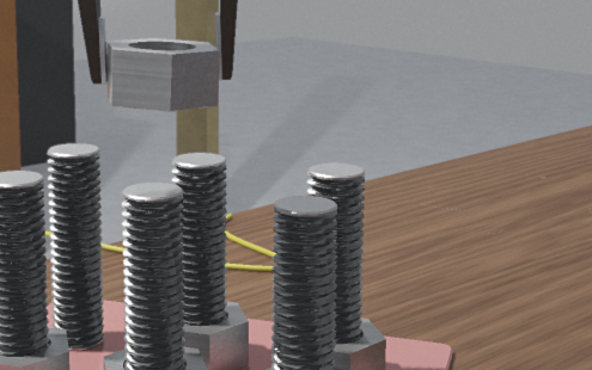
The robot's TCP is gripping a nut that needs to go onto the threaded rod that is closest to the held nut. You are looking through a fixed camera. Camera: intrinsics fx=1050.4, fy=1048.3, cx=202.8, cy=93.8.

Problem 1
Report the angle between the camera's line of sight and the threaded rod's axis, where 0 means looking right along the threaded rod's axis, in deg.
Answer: 75°
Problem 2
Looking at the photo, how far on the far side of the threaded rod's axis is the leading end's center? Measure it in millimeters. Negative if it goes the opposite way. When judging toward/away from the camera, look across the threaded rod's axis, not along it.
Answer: -4.5
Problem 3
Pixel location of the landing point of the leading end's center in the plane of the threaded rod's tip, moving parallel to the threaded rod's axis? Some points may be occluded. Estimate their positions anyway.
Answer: (161, 193)
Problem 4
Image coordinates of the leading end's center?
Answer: (160, 100)
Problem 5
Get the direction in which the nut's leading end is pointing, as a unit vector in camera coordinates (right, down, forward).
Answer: [-0.04, 0.98, 0.17]
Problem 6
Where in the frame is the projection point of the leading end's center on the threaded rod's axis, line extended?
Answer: (151, 98)
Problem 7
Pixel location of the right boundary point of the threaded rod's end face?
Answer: (181, 189)
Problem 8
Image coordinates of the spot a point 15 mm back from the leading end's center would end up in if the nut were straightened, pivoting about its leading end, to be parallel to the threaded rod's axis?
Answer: (160, 52)
